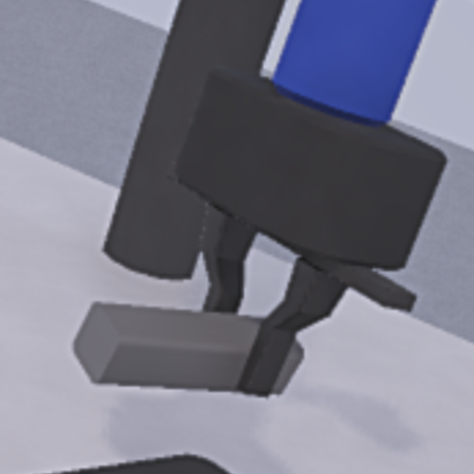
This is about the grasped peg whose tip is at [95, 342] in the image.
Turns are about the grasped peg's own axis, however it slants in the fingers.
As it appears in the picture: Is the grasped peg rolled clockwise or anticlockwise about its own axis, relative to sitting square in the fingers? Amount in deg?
clockwise, 16 degrees
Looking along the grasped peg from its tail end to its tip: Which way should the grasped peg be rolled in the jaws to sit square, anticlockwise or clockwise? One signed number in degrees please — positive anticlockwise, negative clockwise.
-16
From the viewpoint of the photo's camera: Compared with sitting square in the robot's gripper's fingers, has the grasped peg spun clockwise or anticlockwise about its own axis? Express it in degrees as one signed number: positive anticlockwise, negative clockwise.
-16
